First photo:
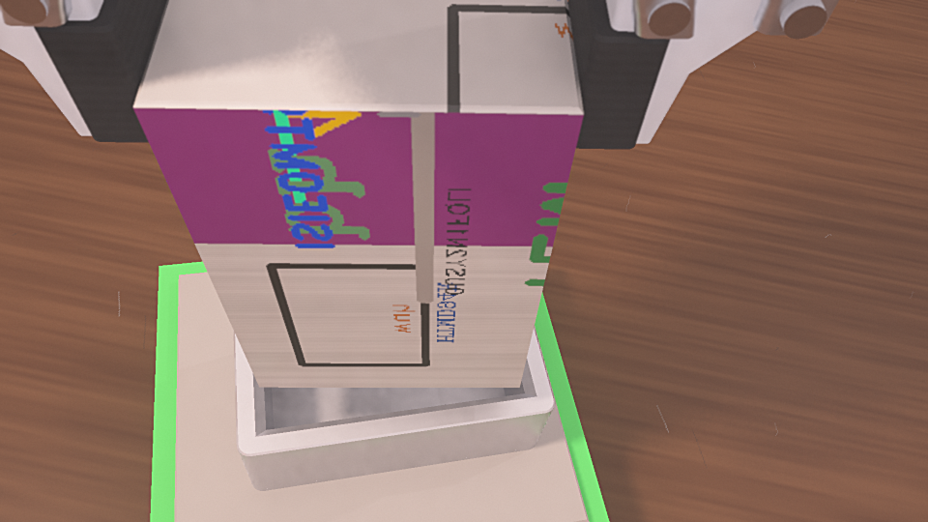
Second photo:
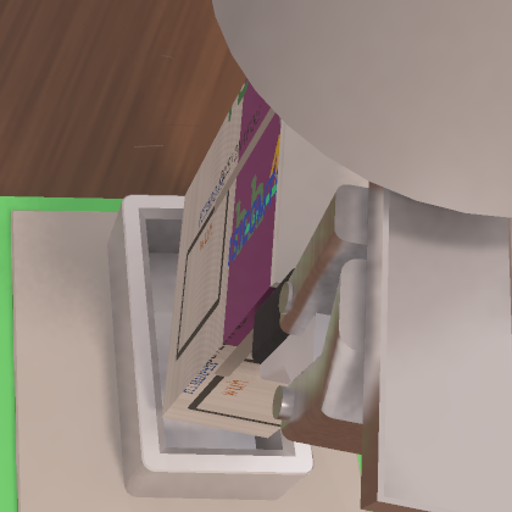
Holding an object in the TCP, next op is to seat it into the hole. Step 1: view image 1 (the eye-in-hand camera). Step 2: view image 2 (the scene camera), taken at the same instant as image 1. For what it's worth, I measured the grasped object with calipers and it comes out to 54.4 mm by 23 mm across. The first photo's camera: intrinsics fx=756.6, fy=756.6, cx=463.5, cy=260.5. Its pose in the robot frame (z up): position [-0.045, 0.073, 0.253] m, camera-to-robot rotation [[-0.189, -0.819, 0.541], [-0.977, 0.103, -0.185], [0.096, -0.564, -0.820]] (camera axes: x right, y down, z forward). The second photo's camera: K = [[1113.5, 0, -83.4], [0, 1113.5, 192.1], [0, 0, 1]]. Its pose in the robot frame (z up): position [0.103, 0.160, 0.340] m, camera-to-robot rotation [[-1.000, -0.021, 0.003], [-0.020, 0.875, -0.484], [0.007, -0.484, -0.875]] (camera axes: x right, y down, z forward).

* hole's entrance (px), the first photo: [391, 354]
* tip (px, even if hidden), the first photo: [392, 340]
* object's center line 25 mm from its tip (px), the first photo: [387, 279]
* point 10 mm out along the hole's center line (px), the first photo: [392, 333]
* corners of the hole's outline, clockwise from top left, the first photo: [259, 320], [501, 292], [526, 389], [264, 426]
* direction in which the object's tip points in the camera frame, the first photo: [-0.04, 0.56, 0.83]
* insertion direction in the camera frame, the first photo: [-0.10, 0.56, 0.82]
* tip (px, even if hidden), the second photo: [223, 311]
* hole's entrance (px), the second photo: [212, 324]
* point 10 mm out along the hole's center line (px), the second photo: [223, 308]
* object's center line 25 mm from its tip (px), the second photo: [254, 271]
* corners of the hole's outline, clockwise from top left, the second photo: [147, 215], [252, 217], [285, 447], [167, 444]
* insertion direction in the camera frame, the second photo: [-0.01, 0.48, 0.88]
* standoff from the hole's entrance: 8.0 mm
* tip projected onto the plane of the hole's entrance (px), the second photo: [215, 325]
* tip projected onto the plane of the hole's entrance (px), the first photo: [391, 356]

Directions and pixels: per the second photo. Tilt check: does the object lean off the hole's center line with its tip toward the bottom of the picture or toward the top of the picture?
up

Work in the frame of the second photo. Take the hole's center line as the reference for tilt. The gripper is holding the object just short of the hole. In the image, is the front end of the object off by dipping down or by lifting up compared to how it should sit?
up

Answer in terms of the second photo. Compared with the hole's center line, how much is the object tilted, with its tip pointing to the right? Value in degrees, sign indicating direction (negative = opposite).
0

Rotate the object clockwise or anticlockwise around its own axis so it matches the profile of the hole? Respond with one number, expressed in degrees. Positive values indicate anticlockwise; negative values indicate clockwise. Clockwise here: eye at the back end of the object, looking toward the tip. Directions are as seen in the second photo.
+10

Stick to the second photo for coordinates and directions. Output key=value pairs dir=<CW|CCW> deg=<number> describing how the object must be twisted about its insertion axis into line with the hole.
dir=CCW deg=10

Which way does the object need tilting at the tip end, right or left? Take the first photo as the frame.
Left

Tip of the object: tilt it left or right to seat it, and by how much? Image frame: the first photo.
Left by 3°
